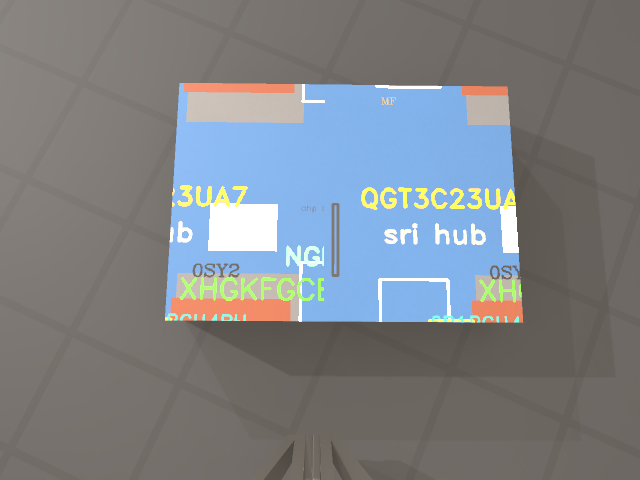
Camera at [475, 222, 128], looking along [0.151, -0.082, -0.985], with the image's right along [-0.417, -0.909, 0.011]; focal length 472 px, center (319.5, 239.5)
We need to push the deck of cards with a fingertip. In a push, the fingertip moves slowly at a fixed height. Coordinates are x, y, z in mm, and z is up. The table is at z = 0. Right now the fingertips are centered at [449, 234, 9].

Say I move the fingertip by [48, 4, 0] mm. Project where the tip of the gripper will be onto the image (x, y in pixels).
[218, 269]

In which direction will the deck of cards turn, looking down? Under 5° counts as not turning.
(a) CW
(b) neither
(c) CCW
a
